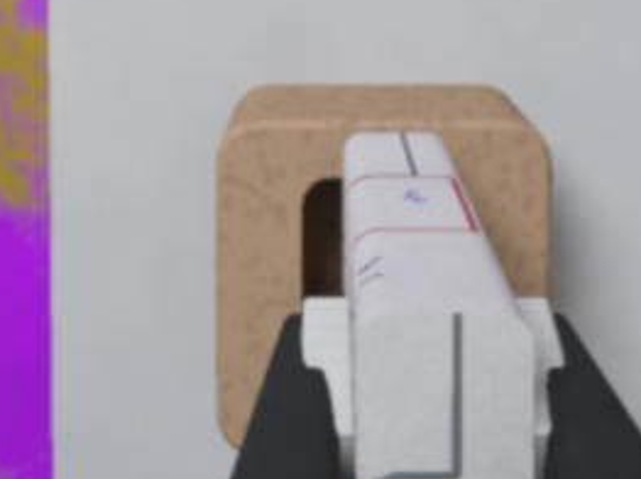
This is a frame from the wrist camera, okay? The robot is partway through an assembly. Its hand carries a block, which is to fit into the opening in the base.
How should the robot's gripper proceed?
Shift the block 7.0 mm left and 10.3 mm away from the camera. Then slide it straight in.
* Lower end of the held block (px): (394, 213)
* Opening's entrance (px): (361, 265)
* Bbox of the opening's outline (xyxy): [301, 177, 422, 352]
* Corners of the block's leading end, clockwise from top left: (343, 132), (446, 132), (445, 292), (343, 292)
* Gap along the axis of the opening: 6.2 mm
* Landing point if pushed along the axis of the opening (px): (392, 201)
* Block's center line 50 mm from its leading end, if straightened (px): (422, 344)
